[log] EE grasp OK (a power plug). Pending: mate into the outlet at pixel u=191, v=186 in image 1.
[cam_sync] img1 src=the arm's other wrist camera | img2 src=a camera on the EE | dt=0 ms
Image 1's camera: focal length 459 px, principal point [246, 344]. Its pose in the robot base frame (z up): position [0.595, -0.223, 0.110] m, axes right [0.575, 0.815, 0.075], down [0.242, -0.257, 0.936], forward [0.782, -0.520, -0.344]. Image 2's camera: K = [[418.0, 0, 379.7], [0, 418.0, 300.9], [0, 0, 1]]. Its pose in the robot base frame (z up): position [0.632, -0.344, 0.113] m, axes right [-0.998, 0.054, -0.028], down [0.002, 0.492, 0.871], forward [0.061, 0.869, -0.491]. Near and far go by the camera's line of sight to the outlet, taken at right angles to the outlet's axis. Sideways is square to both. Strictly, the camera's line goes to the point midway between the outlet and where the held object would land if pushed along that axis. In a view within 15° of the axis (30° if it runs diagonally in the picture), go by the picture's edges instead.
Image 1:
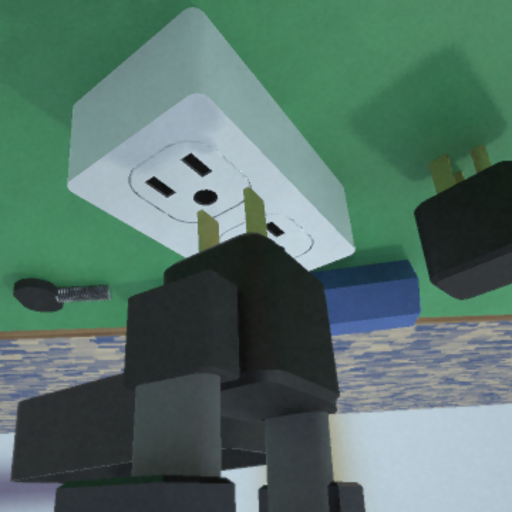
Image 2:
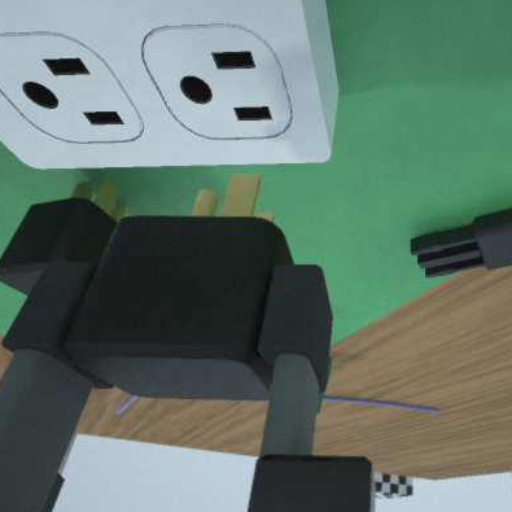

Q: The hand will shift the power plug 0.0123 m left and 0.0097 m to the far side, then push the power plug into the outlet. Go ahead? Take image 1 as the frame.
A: No. Roll the power plug 2° counterclockwise, as seen from its tail end. Then make that move, and push it straight in.
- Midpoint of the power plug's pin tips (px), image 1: [242, 215]
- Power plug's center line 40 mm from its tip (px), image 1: [255, 377]
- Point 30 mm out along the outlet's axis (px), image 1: [195, 286]
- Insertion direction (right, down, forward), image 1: [-0.08, -0.94, 0.34]
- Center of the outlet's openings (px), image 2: [221, 89]
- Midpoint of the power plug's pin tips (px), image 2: [233, 195]
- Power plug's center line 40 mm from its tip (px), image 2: [190, 352]
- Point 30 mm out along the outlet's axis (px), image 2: [187, 188]
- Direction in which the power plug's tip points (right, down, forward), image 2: [0.03, -0.87, 0.49]
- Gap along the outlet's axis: 0.0170 m
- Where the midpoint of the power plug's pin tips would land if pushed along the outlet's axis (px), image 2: [246, 146]
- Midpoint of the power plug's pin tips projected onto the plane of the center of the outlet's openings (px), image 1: [237, 158]
